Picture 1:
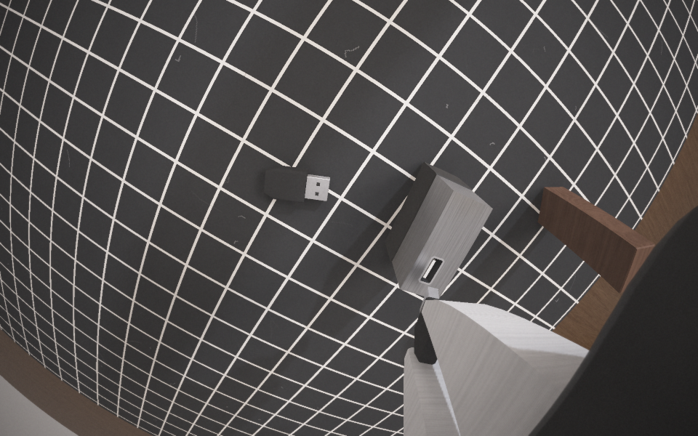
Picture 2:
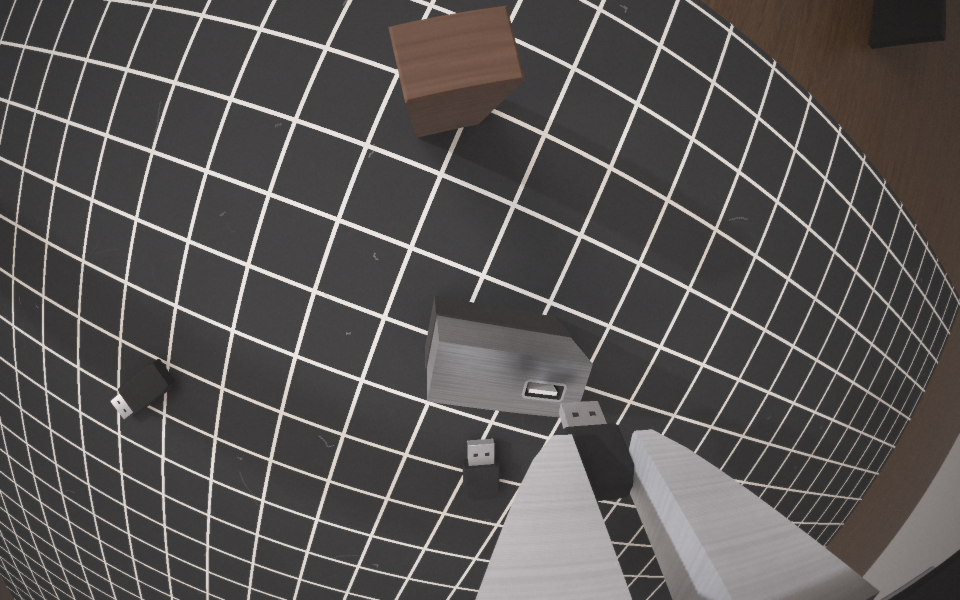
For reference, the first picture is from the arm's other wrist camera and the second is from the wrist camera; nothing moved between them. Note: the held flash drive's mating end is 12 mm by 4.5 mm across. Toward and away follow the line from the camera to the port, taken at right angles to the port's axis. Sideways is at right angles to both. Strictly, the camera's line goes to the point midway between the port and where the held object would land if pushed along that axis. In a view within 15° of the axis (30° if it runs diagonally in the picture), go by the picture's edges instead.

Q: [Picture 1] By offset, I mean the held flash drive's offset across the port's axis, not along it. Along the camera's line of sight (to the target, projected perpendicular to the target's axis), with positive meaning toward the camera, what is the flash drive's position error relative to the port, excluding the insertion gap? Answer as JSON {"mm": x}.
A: {"mm": -6.2}
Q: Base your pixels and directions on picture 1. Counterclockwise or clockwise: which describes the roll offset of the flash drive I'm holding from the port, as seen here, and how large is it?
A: Counterclockwise, 11°.
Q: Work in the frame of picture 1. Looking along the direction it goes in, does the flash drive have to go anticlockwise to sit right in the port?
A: No
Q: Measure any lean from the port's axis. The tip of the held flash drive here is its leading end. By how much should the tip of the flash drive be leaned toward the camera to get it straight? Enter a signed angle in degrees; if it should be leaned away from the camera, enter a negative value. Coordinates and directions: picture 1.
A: 10°
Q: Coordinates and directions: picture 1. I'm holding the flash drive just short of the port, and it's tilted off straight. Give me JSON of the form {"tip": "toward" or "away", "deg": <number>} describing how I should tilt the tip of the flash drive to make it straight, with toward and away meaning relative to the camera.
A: {"tip": "toward", "deg": 10}
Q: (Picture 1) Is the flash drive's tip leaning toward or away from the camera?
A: It's leaning away from the camera.
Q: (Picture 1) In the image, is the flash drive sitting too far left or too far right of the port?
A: Left
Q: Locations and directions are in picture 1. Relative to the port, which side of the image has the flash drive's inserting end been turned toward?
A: Right
